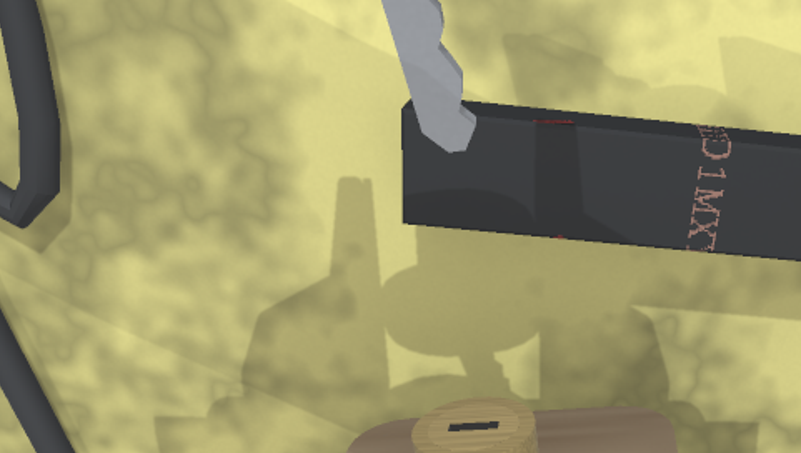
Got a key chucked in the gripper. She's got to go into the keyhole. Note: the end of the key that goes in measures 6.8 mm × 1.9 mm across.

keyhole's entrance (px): (473, 426)
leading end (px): (457, 146)
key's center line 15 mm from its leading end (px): (423, 24)
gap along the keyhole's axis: 38.3 mm
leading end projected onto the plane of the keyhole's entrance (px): (495, 425)
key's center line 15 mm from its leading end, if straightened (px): (438, 9)
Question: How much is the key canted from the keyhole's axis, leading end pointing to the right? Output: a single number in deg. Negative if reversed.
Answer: +7
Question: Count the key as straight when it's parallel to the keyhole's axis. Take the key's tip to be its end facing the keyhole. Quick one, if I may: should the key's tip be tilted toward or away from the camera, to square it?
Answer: Toward
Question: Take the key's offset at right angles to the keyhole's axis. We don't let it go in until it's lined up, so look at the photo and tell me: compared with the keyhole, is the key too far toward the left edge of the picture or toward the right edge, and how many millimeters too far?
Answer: Toward the right edge, 3.0 mm
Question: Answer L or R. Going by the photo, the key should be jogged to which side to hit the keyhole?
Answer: L
